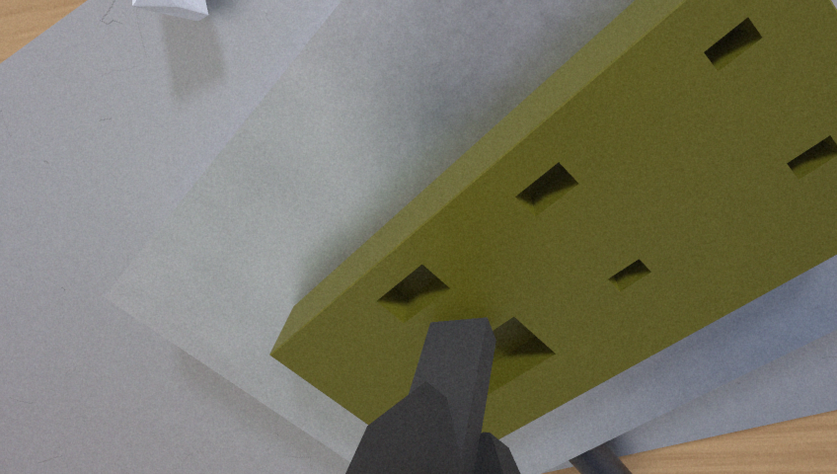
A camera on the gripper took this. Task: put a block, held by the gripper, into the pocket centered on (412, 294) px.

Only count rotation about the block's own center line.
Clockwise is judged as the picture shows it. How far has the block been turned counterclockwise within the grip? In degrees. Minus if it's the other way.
-27

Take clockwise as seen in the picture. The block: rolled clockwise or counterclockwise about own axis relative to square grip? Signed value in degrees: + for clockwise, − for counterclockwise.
27

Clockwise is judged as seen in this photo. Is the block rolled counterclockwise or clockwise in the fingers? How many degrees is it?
27° clockwise
